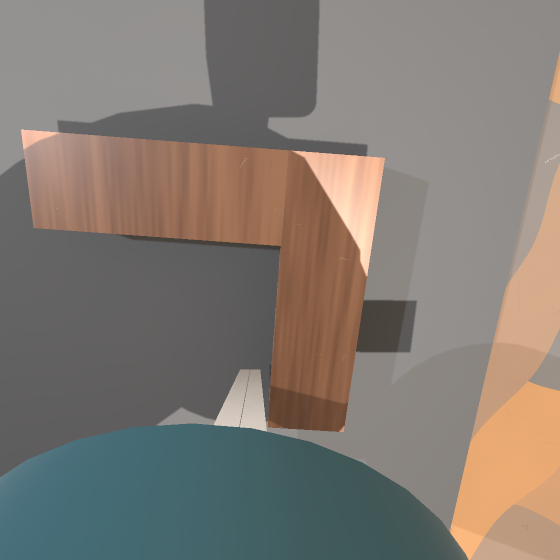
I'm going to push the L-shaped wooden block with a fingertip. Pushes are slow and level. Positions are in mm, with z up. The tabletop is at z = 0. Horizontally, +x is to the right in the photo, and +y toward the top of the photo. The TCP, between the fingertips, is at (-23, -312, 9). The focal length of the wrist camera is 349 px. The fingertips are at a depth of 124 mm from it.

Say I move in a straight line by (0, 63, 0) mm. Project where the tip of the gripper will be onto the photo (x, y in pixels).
(245, 191)

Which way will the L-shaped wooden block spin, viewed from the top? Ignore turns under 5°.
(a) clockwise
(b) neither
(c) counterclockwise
b
